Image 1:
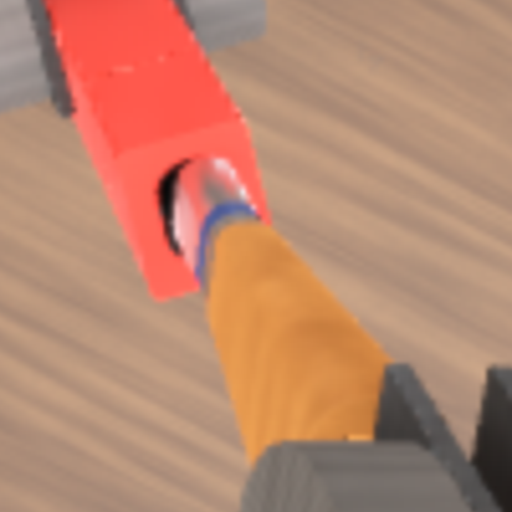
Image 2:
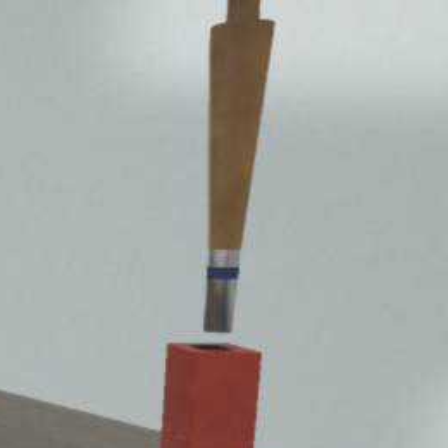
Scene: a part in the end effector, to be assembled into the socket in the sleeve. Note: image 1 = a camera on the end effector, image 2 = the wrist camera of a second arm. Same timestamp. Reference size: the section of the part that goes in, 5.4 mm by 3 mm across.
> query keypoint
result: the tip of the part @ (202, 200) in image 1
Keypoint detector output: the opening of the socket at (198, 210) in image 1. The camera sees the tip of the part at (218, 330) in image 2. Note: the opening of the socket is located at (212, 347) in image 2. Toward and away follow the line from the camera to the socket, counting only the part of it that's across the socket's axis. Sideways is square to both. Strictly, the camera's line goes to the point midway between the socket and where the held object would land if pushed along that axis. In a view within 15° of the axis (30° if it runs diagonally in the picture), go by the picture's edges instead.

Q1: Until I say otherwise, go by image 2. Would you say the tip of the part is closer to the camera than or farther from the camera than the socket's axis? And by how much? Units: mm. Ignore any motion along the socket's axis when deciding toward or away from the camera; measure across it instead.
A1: 1.5 mm closer
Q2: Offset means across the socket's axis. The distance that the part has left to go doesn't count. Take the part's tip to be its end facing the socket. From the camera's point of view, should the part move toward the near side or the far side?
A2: Toward the far side.
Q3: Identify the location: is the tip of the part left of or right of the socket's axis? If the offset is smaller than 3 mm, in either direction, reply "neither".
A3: neither
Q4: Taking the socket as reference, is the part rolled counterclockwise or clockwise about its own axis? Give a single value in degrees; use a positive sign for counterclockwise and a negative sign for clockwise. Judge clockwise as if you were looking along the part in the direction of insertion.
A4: -19
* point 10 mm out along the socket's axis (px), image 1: (246, 303)
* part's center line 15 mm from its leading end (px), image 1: (279, 347)
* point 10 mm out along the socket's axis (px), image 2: (219, 251)
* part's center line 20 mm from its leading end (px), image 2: (233, 128)
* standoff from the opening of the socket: 1.9 mm
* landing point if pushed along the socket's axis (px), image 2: (216, 349)
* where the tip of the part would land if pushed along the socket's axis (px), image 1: (194, 184)
